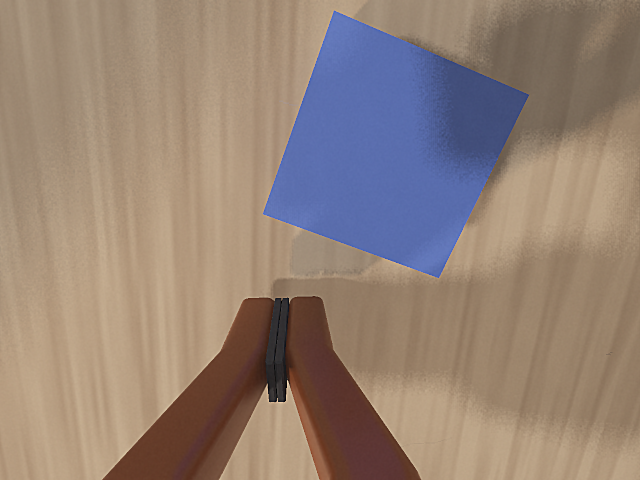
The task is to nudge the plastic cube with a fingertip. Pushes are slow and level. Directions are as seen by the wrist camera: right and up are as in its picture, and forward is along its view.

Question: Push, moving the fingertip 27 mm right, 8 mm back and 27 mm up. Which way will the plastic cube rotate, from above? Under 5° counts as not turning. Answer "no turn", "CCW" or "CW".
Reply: CCW
